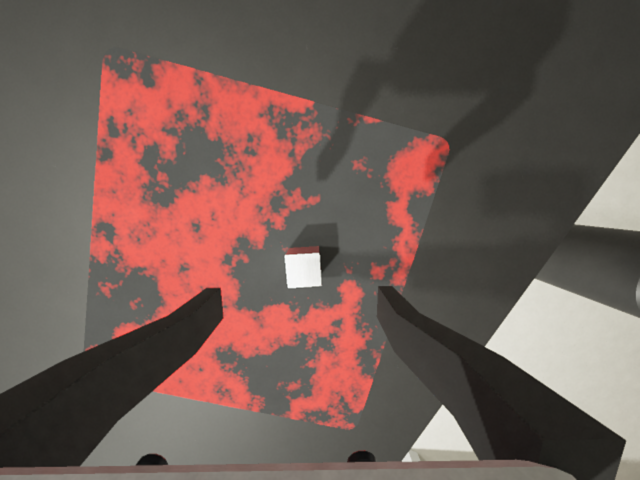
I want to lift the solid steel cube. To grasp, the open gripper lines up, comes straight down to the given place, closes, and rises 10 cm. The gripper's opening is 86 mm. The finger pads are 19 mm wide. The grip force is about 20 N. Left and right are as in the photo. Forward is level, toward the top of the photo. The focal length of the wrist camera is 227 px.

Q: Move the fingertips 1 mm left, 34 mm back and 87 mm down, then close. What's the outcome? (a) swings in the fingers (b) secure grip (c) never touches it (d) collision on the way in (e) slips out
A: c
